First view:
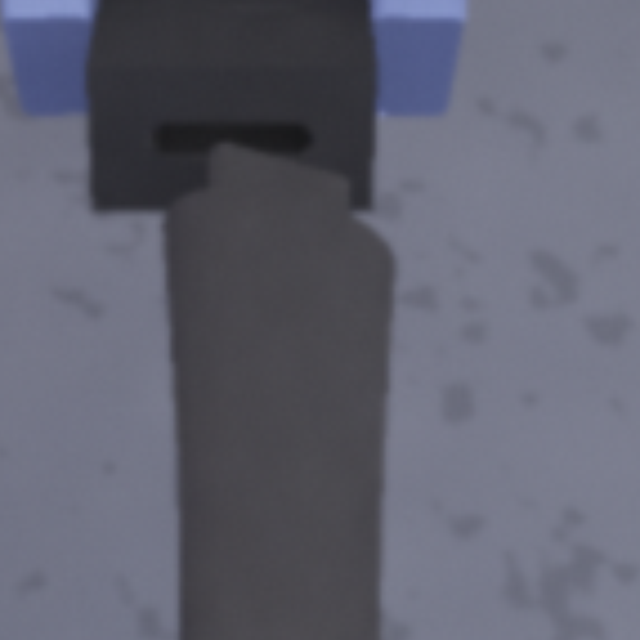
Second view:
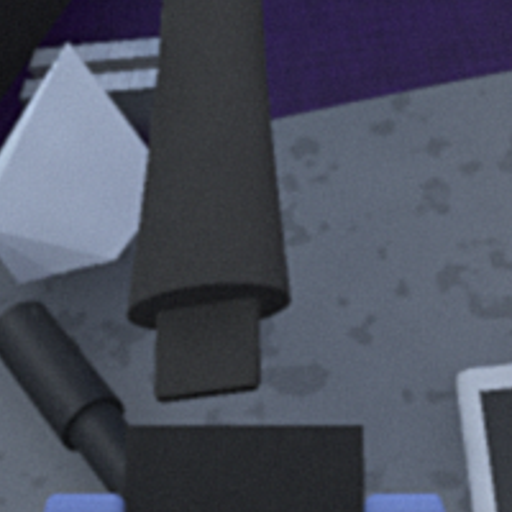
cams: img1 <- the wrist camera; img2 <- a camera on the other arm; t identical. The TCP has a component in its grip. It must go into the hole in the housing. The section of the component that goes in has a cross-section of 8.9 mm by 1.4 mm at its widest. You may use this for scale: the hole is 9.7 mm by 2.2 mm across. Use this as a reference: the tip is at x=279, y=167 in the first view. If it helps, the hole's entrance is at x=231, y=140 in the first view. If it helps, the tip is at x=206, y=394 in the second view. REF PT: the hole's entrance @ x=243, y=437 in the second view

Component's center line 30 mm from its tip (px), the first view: x=281, y=534
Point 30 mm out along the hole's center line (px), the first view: x=224, y=413
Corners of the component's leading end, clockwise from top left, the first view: x=218, y=140, x=347, y=177, x=339, y=193, x=211, y=157
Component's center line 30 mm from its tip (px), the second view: x=210, y=87
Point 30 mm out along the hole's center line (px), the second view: x=242, y=91
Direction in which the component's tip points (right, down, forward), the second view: [0.00, 0.94, -0.35]
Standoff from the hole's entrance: 3 mm
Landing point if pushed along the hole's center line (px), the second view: x=206, y=437
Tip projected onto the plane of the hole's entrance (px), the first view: x=279, y=141
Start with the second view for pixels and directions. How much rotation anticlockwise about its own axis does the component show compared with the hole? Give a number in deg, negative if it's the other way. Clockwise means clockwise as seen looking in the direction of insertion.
-19
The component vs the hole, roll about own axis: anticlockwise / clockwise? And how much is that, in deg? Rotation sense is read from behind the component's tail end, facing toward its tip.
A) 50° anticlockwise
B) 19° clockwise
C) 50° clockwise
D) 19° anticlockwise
B
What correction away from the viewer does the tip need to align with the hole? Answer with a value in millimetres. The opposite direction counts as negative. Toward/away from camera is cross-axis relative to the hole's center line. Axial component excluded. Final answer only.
0
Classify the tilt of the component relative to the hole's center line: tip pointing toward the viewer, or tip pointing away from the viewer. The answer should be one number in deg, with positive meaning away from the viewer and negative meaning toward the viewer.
-10
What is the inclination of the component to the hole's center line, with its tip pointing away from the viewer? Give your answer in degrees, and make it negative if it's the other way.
-10
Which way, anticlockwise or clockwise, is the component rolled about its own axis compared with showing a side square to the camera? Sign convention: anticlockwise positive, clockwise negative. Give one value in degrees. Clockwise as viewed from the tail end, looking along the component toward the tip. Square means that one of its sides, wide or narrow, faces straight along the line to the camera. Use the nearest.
-21
